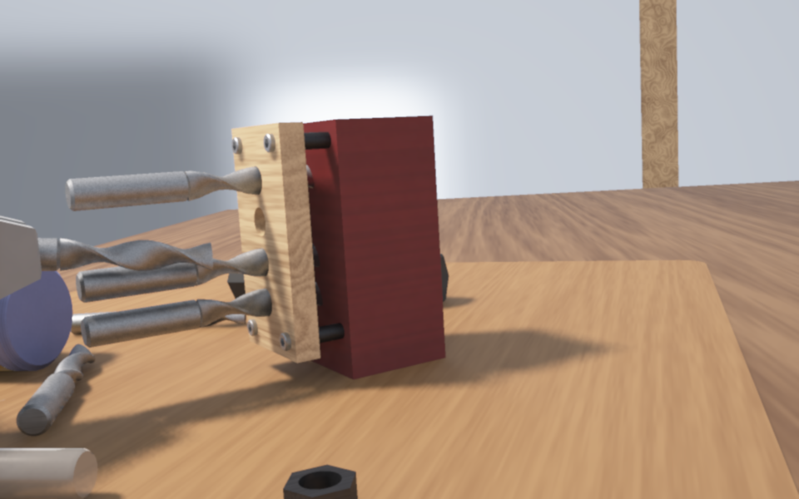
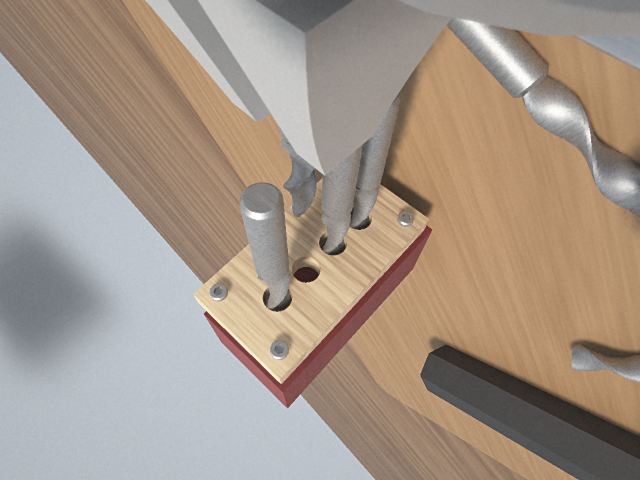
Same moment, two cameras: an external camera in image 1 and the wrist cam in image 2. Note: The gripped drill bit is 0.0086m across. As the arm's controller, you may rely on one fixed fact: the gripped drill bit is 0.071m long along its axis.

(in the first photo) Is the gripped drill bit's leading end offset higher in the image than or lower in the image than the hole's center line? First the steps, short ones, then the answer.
Leading end at [211, 256], hole at [259, 221]
Gap along the axis ≈ 19.2 mm
Pushed straight in, it lands at [274, 247]
Its miss has a component of 27.7 px down in the image
Scale that way ≈ 3.34 px/mm
Offset = 27.7 / 3.34 = 8.3 mm
=> lower
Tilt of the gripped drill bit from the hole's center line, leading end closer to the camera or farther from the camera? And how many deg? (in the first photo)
closer, 8°
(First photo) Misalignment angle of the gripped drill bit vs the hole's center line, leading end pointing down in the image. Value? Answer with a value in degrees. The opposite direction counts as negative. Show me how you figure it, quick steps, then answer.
Leading end at [211, 256]
30 mm back along its center line: [97, 255]
If it were straight, that would be at [100, 270]
The difference has a component of 15.2 px up in the image
At about 3.78 px/mm, that's 15.2 / 3.78 = 4.0 mm
Its tail end leans asin(4.0 / 30) = 8° that way, so its leading end points down in the image
=> 8
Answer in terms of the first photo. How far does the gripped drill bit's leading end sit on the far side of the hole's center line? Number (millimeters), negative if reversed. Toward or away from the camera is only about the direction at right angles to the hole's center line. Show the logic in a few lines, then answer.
The first photo: leading end at [211, 256], hole at [259, 221]
The second photo: leading end at [299, 203], hole at [306, 269]
Let g be the gap along the axis, d the offset away from the first photo's camera, and s the offset downward in the first photo
s ≈ 8.3 mm
In the first photo it looks 14.6 mm out along the axis: 0.93 g + 0.38 d - 0.01 s = 14.6
In the second photo it looks -1.7 mm across the axis (right is positive): 0.8 d + 0.6 s = -1.7
Solving: g = 19.2 mm, d = -8.4 mm
=> -8.4
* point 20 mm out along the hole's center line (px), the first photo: [195, 228]
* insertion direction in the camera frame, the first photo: [0.84, -0.12, 0.53]
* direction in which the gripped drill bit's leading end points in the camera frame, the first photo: [0.91, 0.01, 0.41]
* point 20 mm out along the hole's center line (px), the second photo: [305, 238]
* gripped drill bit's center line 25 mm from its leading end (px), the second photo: [300, 162]
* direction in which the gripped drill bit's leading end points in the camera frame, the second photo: [-0.03, 0.29, 0.96]
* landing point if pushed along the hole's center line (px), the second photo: [300, 235]
